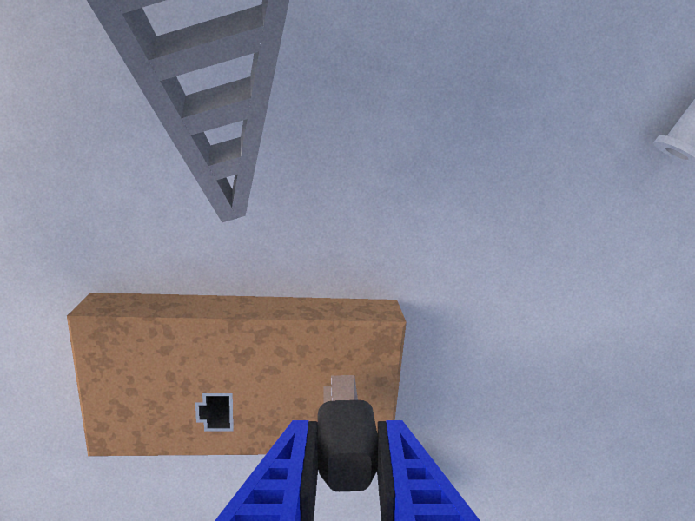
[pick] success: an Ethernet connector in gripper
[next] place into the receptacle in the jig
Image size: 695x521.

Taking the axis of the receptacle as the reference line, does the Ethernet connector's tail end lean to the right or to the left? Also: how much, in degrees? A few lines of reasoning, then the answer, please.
Tip at (342, 393)
30 mm back along its center line: (348, 464)
If it were straight, that would be at (352, 472)
The difference has a component of 4.7 px to the left
At about 4.37 px/mm, that's 4.7 / 4.37 = 1.1 mm
Its tail end leans asin(1.1 / 30) = 2° that way, so its tip points to the right
Answer: Left, 2°

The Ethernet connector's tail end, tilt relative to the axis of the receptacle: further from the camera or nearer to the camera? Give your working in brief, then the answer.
If it were straight, the Ethernet connector would be seen about 36° from end-on
It's seen about 31° from end-on
Its tail end leans 36 - 31 = 5° nearer to the camera, so its tip points further from the camera
Answer: Nearer

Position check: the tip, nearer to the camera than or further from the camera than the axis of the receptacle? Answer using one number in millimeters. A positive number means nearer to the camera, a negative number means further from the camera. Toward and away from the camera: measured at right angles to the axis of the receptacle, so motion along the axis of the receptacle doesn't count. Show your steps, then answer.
Tip at (342, 393), receptacle at (218, 412)
Gap along the axis ≈ 7.4 mm
Pushed straight in, it lands at (341, 378)
Its miss has a component of 40.0 px nearer to the camera
Scale that way ≈ 2.81 px/mm
Offset = 40.0 / 2.81 = 14.2 mm
Answer: 14.2

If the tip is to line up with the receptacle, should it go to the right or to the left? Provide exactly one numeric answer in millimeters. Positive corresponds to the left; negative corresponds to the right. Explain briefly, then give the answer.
Tip at (342, 393), receptacle at (218, 412)
Gap along the axis ≈ 7.4 mm
Pushed straight in, it lands at (341, 378)
Its miss has a component of 119.8 px to the right
Scale that way ≈ 3.36 px/mm
Offset = 119.8 / 3.36 = 35.7 mm
Answer: 35.7
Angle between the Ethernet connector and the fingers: 3°
